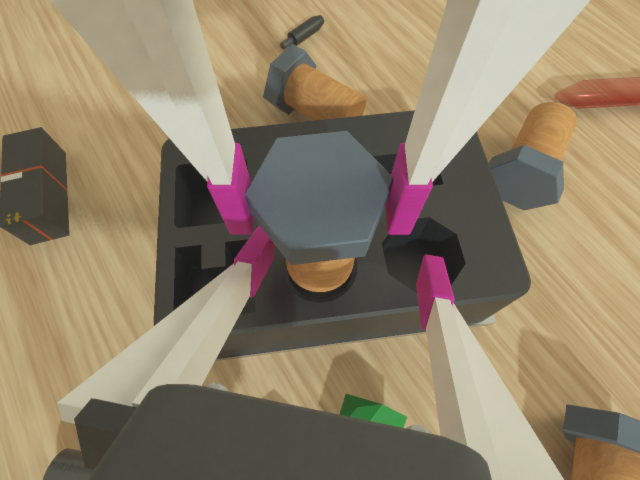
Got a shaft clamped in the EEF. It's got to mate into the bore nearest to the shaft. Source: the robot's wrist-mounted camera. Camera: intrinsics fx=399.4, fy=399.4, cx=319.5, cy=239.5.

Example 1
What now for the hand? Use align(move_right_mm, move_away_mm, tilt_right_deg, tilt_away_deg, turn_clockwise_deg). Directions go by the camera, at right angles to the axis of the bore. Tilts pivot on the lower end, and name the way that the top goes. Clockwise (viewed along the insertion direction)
align(0.0, 0.3, 0, 0, 0)

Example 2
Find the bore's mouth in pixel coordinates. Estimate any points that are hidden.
(319, 265)

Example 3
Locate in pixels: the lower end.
(319, 259)

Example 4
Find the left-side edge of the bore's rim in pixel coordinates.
(286, 266)

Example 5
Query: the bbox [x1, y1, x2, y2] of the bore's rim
[286, 236, 352, 297]

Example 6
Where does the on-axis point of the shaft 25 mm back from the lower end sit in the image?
(319, 234)

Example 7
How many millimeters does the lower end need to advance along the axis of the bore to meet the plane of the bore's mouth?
8.1 mm

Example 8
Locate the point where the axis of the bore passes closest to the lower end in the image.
(319, 259)
